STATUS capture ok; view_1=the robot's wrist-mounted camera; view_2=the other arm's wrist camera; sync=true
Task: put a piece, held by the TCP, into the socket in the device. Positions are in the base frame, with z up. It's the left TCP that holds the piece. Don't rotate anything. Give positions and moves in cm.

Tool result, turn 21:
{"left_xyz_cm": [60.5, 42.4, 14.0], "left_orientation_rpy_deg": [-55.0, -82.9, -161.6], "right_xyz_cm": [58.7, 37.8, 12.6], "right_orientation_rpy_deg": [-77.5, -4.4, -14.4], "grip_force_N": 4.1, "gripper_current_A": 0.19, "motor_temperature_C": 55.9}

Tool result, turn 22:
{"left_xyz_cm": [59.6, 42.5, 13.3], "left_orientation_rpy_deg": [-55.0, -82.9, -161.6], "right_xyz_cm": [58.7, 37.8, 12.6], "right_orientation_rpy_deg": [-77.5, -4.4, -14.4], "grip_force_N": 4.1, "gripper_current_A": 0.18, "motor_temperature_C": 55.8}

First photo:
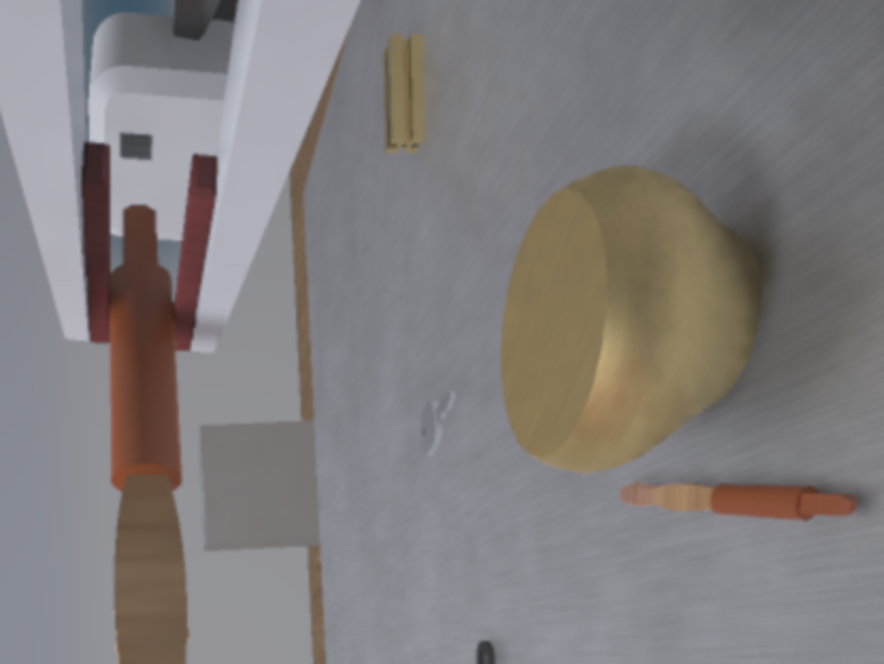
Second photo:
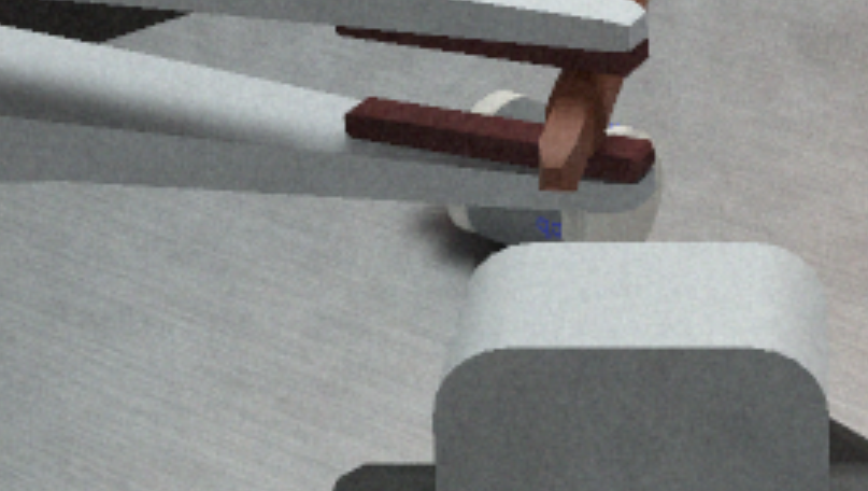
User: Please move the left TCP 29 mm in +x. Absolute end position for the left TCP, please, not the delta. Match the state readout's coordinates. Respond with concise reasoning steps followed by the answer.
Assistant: Now at [59.6, 42.5, 13.3]
Move by [2.9, 0.0, 0.0]
x: 59.6 + 2.9 = 62.5
y: 42.5 + 0.0 = 42.5
z: 13.3 + 0.0 = 13.3
So: [62.5, 42.5, 13.3]
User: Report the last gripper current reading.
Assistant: 0.18 A
